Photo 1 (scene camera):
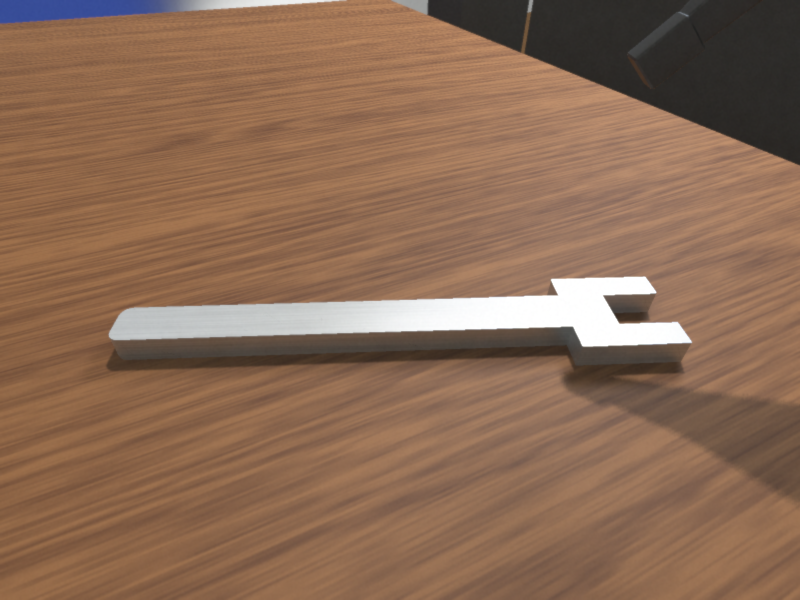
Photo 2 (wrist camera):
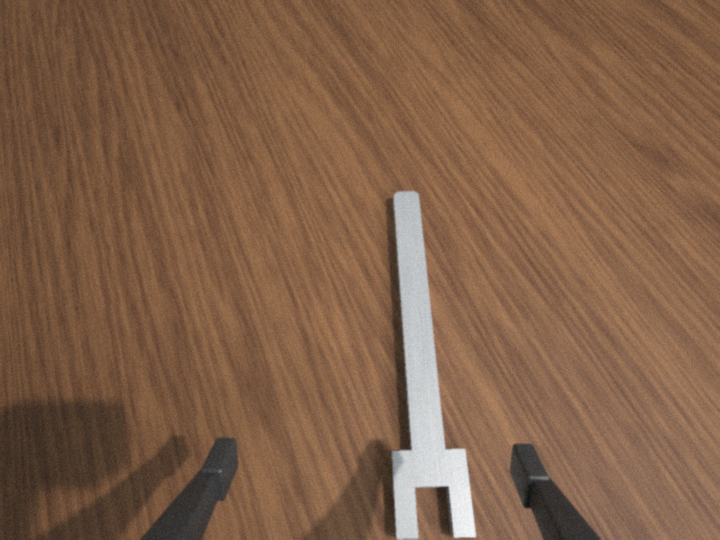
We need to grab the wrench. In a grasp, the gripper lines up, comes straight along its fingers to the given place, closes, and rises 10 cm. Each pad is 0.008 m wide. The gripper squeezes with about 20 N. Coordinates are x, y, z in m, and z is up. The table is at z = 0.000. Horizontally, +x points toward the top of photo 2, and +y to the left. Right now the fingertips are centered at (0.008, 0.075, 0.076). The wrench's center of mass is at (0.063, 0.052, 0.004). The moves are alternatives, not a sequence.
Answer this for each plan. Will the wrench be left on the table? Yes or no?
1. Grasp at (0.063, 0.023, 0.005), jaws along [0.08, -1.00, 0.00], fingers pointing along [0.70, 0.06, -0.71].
No
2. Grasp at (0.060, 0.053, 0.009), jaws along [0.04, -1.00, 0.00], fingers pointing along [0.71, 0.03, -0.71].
No
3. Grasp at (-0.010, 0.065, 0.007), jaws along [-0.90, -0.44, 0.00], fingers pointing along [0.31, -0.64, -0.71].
Yes
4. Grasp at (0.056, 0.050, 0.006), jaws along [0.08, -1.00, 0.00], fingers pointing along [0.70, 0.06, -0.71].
No
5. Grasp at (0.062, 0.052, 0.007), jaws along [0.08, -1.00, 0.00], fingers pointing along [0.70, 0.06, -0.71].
No
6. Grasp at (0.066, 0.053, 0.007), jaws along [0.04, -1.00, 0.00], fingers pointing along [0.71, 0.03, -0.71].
No
